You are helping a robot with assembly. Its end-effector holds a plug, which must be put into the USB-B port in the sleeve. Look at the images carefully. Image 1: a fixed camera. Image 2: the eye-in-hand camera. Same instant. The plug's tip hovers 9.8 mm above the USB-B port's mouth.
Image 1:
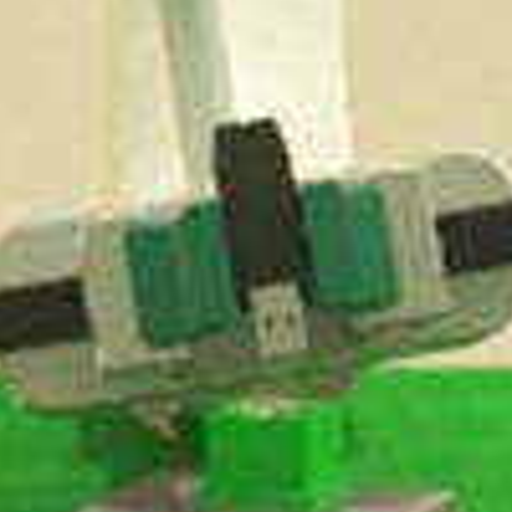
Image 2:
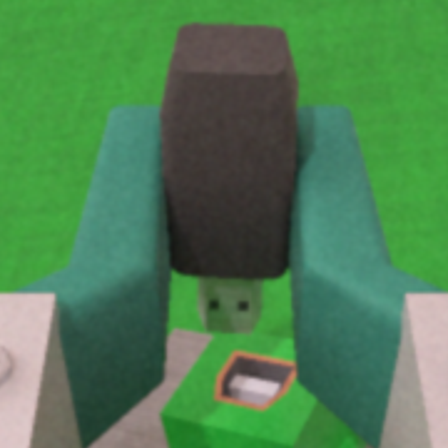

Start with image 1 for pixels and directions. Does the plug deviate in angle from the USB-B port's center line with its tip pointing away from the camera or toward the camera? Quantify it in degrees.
12.8° toward
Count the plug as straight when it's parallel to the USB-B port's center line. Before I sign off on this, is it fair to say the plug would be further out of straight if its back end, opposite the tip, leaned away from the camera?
Yes
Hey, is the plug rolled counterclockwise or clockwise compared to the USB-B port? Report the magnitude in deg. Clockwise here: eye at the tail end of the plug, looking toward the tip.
21.1° counterclockwise
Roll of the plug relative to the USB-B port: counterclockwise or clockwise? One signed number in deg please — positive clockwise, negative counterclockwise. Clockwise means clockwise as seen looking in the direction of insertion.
-21.1
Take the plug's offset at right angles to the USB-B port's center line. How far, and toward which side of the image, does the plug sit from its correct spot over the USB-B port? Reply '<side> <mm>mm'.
right 2mm
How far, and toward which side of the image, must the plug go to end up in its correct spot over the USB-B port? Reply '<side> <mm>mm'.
left 2mm
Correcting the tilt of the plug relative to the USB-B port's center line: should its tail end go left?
No
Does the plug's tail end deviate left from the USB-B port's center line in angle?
Yes
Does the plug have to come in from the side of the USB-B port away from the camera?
No
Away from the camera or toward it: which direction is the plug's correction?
Away from the camera.
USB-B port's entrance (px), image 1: (275,407)
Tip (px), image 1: (285,354)
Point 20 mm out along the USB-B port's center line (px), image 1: (275,294)
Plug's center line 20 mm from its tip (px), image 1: (265,241)
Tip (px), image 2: (230,311)
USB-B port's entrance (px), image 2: (253,380)
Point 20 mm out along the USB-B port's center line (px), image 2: (229,255)
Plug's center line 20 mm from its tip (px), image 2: (230,200)
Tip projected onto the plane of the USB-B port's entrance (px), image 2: (241,369)
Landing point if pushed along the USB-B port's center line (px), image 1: (285,410)
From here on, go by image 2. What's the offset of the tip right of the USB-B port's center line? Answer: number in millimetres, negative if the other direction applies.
-1
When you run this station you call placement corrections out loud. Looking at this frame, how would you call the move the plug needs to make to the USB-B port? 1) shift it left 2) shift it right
2
